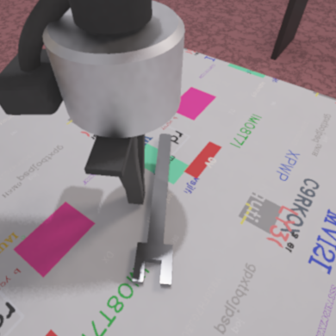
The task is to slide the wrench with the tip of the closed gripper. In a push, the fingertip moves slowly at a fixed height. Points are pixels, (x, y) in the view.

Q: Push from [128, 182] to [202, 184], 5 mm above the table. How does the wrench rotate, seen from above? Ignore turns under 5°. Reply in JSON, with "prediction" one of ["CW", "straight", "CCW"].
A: {"prediction": "CW"}
